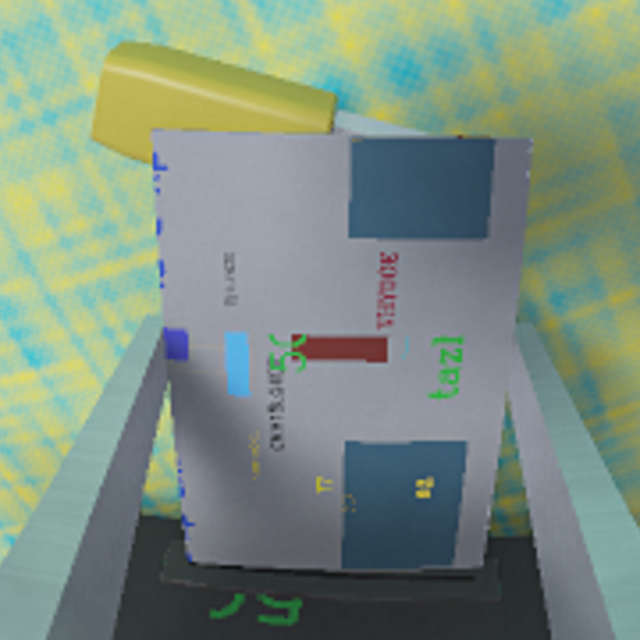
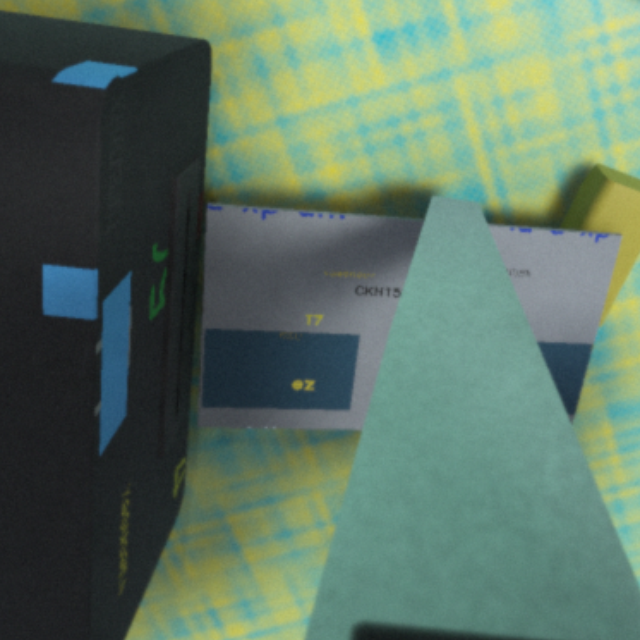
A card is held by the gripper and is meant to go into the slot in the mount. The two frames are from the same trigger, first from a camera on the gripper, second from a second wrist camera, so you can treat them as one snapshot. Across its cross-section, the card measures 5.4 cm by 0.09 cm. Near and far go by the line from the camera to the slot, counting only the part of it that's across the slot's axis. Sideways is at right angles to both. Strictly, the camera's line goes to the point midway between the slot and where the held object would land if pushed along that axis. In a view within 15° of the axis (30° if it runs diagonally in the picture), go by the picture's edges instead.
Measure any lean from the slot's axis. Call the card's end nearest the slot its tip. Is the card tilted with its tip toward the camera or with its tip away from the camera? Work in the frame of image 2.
It's tilted 3.6° with its tip toward the camera.

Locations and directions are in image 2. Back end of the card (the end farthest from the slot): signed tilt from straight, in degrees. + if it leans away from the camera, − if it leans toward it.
3.6°

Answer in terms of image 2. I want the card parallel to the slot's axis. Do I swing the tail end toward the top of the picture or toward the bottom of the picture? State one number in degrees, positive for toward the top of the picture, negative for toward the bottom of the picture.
-3.4

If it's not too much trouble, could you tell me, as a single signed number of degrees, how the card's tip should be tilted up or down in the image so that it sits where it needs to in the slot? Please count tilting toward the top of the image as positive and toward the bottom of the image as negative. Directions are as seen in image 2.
+3.4°

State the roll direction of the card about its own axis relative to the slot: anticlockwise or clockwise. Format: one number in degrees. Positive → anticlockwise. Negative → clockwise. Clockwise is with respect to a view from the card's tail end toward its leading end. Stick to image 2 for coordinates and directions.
2.7

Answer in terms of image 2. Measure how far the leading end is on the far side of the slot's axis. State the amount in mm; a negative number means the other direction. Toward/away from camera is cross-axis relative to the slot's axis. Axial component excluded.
-1.1
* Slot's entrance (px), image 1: (331, 574)
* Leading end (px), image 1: (335, 568)
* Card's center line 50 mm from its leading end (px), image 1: (338, 353)
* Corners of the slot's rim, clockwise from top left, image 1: (194, 559), (469, 575), (470, 580), (193, 564)
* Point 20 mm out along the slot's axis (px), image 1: (332, 509)
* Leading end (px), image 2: (202, 321)
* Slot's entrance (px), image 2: (182, 309)
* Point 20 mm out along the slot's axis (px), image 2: (279, 319)
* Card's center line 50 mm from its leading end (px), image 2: (440, 331)
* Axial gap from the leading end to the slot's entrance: 4.8 mm
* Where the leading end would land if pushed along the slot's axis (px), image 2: (178, 319)
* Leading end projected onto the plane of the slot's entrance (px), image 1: (334, 583)
